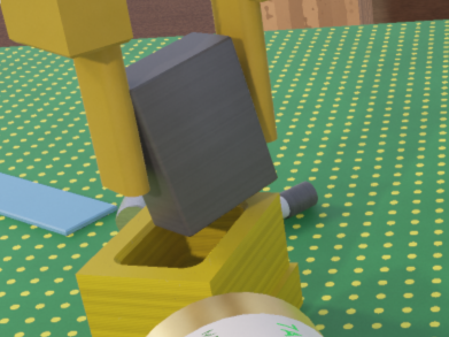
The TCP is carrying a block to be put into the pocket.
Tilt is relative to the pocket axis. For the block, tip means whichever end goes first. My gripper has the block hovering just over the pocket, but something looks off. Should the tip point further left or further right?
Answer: Further left.
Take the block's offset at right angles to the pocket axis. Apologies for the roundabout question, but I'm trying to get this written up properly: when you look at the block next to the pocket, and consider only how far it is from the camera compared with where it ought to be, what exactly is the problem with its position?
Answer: It's too far from the camera
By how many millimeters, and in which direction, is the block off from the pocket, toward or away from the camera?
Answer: 8.3 mm away from the camera
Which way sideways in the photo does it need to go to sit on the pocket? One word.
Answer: left
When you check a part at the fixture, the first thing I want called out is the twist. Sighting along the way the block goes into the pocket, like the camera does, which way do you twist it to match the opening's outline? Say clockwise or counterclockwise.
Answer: counterclockwise
